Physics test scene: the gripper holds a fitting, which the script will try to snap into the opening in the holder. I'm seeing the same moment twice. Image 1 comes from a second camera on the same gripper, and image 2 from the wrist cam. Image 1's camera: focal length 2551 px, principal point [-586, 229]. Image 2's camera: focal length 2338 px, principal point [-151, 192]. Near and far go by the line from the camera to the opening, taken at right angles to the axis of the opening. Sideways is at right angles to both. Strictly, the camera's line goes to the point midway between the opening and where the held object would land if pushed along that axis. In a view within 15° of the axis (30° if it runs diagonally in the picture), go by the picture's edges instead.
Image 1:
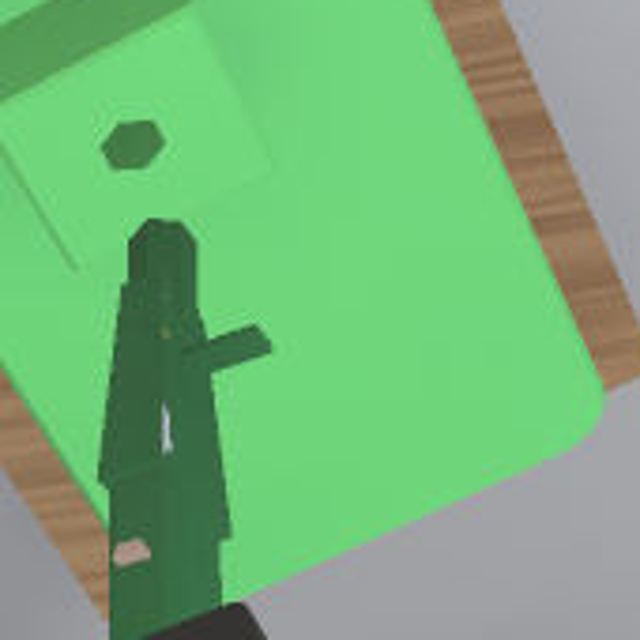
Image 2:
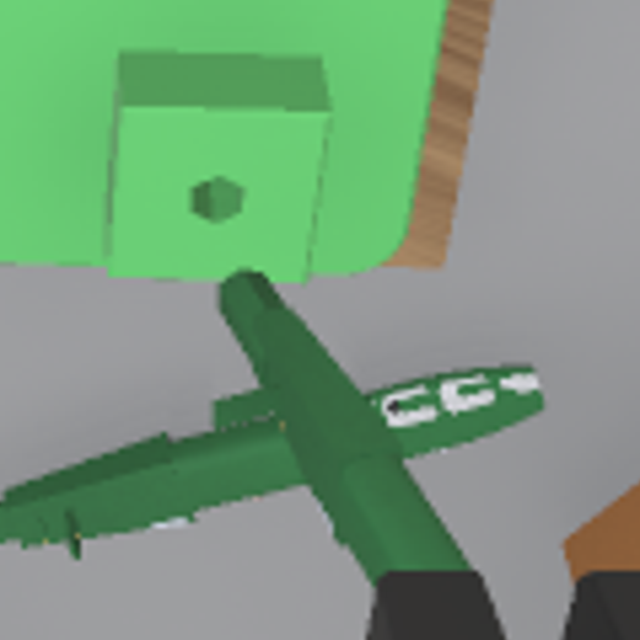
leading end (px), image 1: [162, 238]
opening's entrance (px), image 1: [132, 145]
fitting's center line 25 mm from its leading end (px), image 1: [165, 550]
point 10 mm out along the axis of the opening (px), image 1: [178, 235]
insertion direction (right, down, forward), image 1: [-0.06, -0.59, 0.80]
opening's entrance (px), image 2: [217, 200]
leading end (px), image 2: [240, 289]
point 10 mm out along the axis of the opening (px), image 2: [226, 281]
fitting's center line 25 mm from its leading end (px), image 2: [390, 528]
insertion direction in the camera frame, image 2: [0.06, -0.58, 0.81]
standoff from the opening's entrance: 10.2 mm
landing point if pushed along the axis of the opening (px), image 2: [229, 206]
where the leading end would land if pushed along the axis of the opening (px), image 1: [116, 147]
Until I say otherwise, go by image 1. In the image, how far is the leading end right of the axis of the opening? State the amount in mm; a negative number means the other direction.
-1.0
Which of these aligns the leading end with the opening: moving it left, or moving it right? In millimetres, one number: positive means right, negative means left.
1.0
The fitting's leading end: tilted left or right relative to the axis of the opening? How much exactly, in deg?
right, 17°
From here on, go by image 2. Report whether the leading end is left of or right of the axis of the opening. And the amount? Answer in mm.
right, 0.9 mm
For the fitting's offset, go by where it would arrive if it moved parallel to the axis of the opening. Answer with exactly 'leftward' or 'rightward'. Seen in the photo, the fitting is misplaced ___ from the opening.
rightward
